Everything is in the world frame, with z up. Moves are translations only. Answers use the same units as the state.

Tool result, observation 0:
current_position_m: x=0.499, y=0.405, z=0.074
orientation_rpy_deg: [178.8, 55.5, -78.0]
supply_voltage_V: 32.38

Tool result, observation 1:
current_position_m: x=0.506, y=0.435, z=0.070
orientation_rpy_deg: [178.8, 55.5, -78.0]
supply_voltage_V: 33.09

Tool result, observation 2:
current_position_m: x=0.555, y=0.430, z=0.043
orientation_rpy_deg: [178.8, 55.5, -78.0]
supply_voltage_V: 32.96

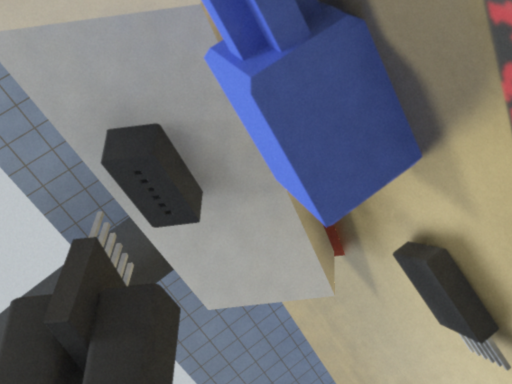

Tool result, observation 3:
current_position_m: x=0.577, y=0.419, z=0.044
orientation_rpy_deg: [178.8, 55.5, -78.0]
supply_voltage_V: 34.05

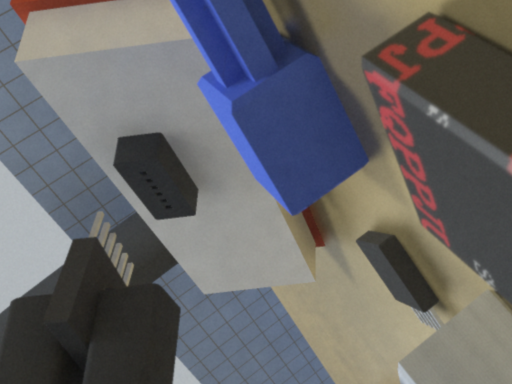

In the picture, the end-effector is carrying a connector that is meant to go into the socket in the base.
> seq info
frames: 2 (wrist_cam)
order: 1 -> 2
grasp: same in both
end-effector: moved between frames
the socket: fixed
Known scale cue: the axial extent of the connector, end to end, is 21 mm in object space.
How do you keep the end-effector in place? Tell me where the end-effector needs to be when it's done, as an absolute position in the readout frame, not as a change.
x=0.577, y=0.419, z=0.044
